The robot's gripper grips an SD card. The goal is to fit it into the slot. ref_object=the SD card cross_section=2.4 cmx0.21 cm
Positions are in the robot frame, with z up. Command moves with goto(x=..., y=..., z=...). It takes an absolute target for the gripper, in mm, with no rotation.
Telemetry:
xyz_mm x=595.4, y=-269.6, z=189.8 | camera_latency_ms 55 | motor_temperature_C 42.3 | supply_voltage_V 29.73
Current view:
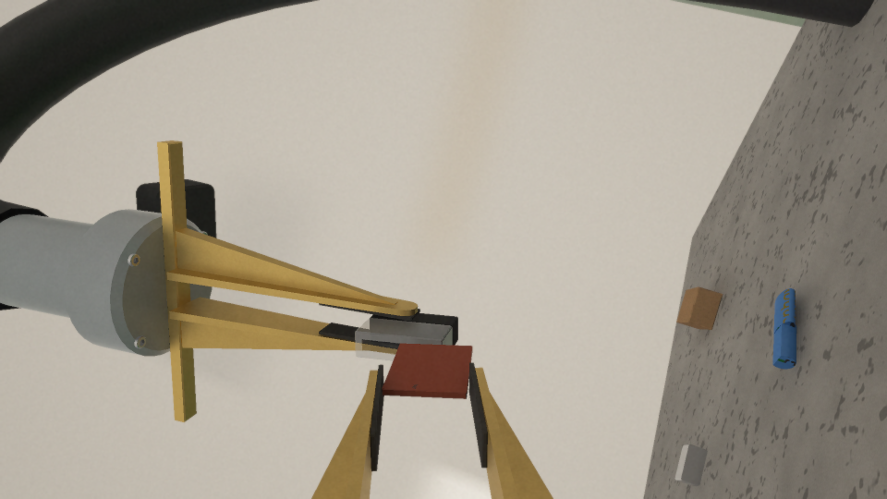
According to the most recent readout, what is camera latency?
55 ms
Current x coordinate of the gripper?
595.4
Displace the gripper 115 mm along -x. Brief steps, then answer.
Now at x=595.4, y=-269.6, z=189.8
Move by x=-115.0, y=0.0, z=0.0
x: 595.4 - 115.0 = 480.4
y: -269.6 + 0.0 = -269.6
z: 189.8 + 0.0 = 189.8
So: goto(x=480.4, y=-269.6, z=189.8)
